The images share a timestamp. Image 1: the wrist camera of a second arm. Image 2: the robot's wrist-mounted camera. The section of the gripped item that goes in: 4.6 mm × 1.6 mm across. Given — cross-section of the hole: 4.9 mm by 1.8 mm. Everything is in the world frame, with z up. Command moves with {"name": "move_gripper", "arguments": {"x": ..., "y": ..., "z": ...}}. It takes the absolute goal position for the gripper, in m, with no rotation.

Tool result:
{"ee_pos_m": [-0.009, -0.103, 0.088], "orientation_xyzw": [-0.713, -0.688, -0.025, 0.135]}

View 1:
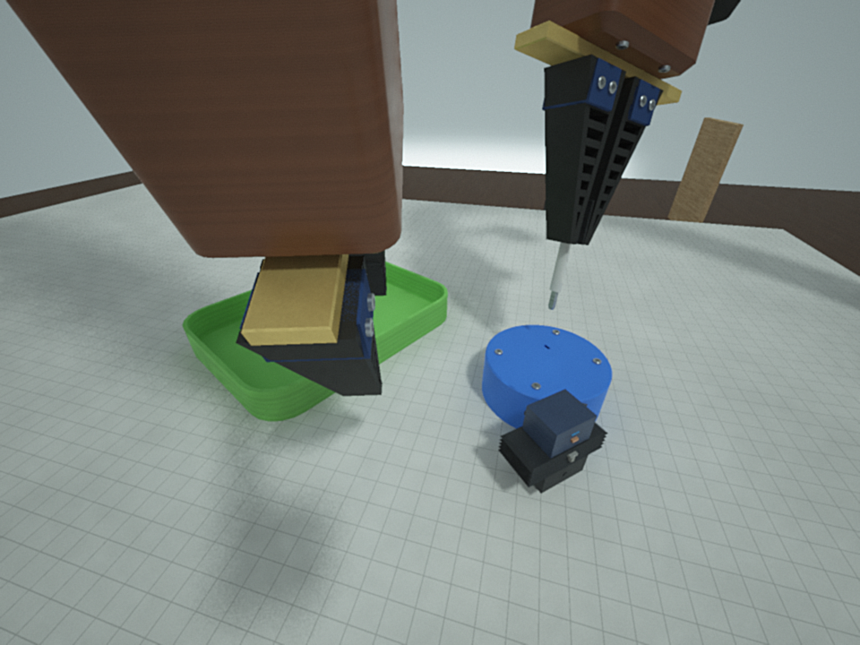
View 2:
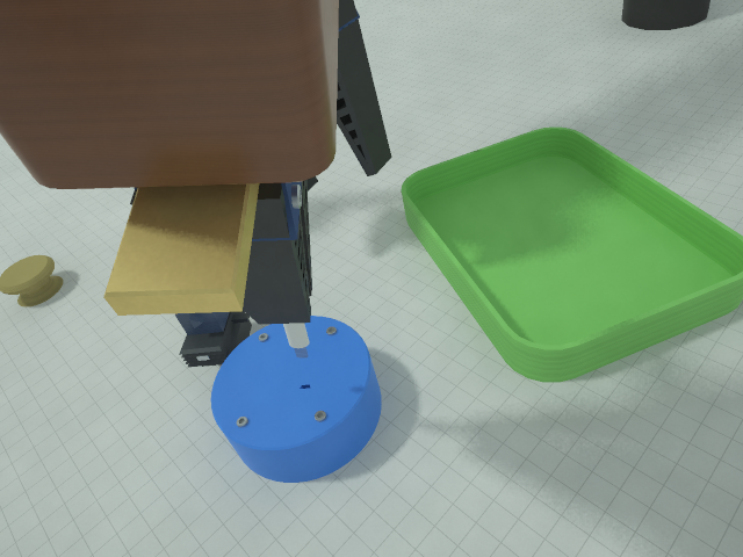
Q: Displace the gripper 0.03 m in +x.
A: {"name": "move_gripper", "arguments": {"x": 0.021, "y": -0.103, "z": 0.088}}
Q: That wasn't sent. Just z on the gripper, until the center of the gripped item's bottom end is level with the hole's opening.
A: {"name": "move_gripper", "arguments": {"x": -0.009, "y": -0.103, "z": 0.065}}
